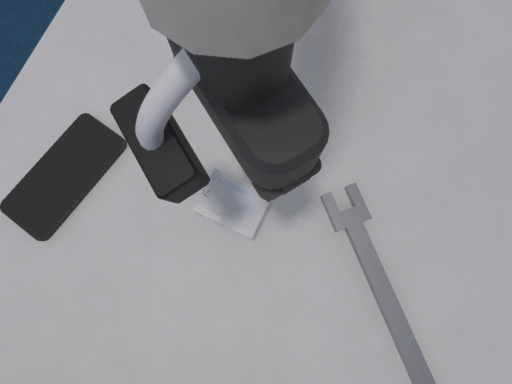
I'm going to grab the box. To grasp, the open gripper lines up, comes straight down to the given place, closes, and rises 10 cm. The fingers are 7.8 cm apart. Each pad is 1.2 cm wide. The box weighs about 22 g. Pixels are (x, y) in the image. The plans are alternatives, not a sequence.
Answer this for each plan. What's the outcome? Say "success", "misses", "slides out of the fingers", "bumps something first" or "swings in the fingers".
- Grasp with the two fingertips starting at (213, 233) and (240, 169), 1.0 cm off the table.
success
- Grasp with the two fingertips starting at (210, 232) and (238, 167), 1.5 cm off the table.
success
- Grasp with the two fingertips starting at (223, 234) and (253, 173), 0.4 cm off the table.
success
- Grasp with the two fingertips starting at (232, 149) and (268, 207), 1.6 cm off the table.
bumps something first
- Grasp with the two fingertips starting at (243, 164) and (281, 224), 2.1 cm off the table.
slides out of the fingers
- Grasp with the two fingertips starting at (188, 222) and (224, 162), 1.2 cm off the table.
success
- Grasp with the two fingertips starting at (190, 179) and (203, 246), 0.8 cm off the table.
slides out of the fingers
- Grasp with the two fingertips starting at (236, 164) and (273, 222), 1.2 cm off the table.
slides out of the fingers
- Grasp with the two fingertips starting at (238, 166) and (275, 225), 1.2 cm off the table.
slides out of the fingers
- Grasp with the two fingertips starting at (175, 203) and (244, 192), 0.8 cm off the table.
bumps something first
